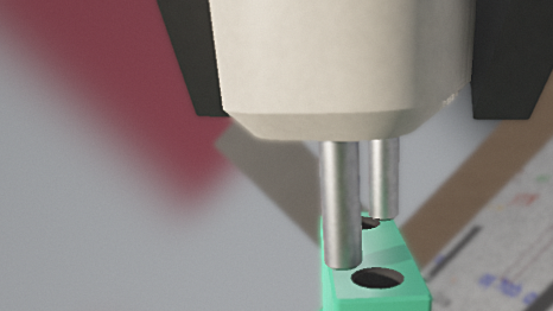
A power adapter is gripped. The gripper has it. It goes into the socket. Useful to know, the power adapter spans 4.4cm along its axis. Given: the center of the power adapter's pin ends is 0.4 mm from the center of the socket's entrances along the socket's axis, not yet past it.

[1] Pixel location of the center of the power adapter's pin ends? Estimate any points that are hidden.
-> [365, 238]
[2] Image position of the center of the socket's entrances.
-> [367, 247]
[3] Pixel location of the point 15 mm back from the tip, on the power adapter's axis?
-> [363, 116]
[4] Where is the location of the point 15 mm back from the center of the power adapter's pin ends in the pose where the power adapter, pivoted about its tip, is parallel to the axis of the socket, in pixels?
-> [367, 117]
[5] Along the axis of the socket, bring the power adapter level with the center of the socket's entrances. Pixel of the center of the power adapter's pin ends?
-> [365, 241]
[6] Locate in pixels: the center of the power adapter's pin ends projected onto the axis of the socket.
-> [367, 244]
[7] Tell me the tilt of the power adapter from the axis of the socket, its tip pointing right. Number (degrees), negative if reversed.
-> +2
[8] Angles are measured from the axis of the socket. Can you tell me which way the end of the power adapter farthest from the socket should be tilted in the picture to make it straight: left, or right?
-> Right
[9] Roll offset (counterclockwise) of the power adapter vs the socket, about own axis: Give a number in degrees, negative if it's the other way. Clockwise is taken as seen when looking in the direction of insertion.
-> -23
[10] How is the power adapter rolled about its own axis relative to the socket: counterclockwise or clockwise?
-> clockwise
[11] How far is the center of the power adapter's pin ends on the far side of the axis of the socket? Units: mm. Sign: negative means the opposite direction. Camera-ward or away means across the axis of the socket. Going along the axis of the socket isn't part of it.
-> +2.0
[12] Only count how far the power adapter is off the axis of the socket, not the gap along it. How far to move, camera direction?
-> 2.0 mm toward the camera.
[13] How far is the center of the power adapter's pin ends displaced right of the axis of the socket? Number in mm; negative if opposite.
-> -0.2
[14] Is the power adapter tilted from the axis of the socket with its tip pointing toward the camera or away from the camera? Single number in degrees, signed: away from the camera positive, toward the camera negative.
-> -1
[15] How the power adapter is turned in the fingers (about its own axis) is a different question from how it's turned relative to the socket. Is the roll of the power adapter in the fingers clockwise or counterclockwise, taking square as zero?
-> clockwise
